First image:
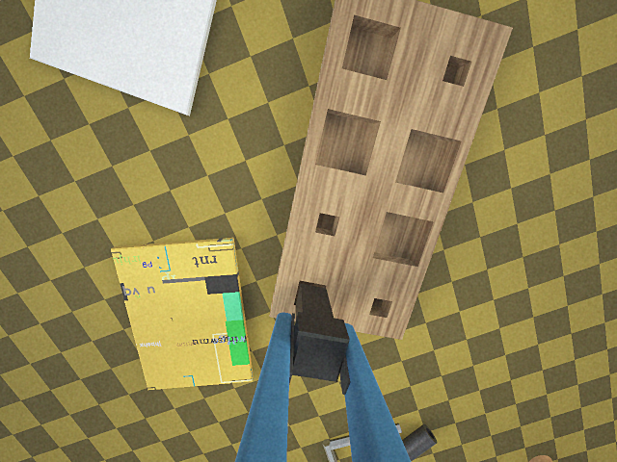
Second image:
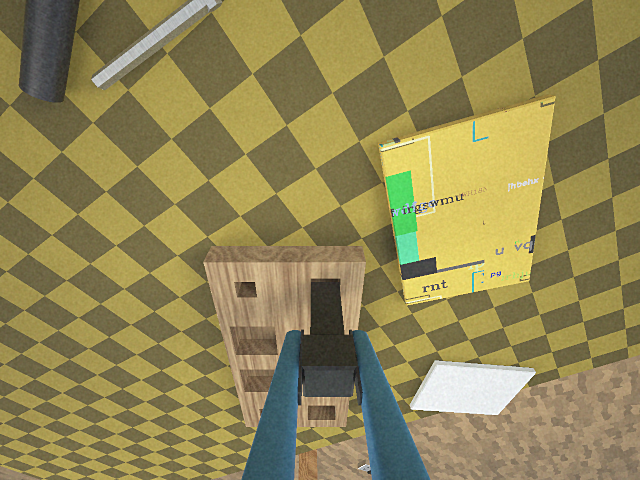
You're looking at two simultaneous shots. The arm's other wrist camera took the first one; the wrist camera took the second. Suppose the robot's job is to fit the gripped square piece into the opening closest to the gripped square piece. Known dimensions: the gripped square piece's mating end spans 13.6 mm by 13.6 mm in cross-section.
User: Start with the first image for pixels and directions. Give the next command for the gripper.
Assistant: It's lined up and straight, so guide it straight in.

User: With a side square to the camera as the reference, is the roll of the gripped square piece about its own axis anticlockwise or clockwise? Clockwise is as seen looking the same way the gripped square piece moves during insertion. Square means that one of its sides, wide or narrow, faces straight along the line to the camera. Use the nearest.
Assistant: Clockwise
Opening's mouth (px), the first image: [310, 295]
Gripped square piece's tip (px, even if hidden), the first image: [310, 296]
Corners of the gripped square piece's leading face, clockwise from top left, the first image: [301, 284], [324, 288], [319, 309], [296, 305]
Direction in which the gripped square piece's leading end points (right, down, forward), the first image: [-0.04, -0.26, 0.97]
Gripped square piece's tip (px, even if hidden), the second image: [324, 291]
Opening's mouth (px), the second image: [325, 289]
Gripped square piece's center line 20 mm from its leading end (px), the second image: [326, 323]
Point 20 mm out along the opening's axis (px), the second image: [326, 320]
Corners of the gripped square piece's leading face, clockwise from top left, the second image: [312, 282], [337, 282], [336, 300], [312, 300]
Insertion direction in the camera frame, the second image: [0.00, -0.55, 0.83]
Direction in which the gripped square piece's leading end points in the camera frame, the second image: [0.00, -0.56, 0.83]
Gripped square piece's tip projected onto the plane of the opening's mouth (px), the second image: [324, 289]
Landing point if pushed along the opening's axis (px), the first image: [310, 295]
